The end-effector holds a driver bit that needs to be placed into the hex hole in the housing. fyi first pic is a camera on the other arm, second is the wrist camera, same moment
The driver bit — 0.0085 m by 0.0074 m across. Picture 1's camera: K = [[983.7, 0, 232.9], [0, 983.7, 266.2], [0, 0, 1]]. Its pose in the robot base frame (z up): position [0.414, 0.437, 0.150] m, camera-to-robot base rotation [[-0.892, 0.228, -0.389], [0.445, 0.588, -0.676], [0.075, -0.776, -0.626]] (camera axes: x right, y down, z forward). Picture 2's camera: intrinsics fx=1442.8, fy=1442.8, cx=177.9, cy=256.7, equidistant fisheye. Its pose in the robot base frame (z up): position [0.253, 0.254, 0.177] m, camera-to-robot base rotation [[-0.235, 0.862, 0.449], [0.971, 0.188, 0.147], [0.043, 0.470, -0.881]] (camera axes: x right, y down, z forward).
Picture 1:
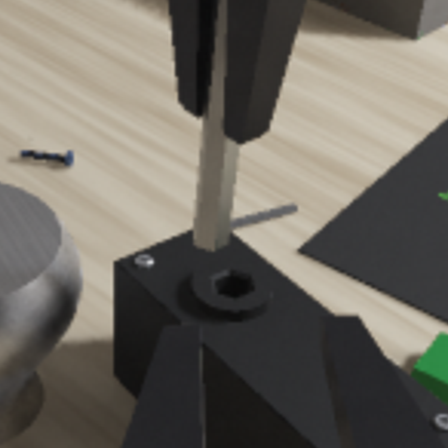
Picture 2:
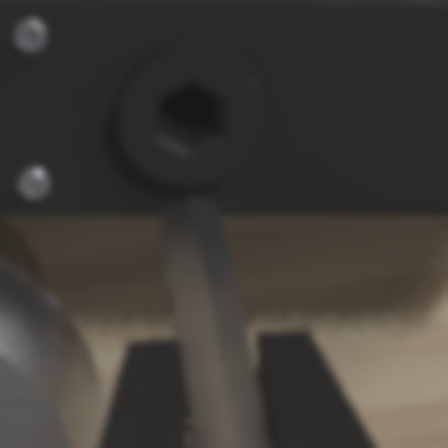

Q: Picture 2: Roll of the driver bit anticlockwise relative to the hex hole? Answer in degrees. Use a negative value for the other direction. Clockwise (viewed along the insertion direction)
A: 4
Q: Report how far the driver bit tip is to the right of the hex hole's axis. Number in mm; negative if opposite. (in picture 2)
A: -1.6
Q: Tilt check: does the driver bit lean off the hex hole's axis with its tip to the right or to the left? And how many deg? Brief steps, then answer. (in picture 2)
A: Tip at (190, 222)
30 mm back along its center line: (213, 346)
If it were straight, that would be at (204, 347)
The difference has a component of 8.7 px to the right
At about 9.24 px/mm, that's 8.7 / 9.24 = 0.9 mm
Its rear end leans asin(0.9 / 30) = 2° that way, so its tip points to the left
Final answer: 2 degrees left
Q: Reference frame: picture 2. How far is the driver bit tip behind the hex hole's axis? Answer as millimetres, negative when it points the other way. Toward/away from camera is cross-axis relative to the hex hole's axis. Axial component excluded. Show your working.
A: Picture 2: tip at (190, 222), hex hole at (190, 120)
Picture 1: tip at (210, 241), hex hole at (232, 283)
Let g be the gap along the axis, d the offset away from picture 2's camera, and s the offset to the right in picture 2
s ≈ -1.6 mm
In picture 2 it looks 12.9 mm out along the axis: 0.39 g + 0.92 d + 0.01 s = 12.9
In picture 1 it looks 9.0 mm out along the axis: 0.77 g - 0.49 d - 0.41 s = 9.0
Solving: g = 15.6 mm, d = 7.4 mm
Final answer: 7.4
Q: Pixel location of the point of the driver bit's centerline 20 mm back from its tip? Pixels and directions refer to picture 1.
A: (217, 168)
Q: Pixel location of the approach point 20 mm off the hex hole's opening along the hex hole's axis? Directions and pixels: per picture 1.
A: (239, 216)
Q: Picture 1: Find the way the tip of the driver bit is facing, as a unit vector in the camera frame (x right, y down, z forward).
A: [-0.10, 0.76, 0.64]
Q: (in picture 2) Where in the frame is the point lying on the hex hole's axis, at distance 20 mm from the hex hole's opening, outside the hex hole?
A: (198, 183)
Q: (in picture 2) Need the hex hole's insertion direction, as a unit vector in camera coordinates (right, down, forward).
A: [-0.04, -0.47, 0.88]
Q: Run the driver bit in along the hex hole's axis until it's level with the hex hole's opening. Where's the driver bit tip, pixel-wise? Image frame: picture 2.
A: (184, 171)
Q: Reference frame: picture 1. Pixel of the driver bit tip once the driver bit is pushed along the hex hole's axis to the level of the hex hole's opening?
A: (206, 293)
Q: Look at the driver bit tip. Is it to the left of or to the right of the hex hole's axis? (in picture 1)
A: left
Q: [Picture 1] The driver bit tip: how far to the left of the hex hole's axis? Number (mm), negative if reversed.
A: 6.1
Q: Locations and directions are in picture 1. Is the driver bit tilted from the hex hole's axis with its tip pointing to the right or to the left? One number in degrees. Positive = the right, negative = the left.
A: -1
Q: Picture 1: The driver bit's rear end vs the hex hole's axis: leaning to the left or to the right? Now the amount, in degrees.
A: 1 degree right
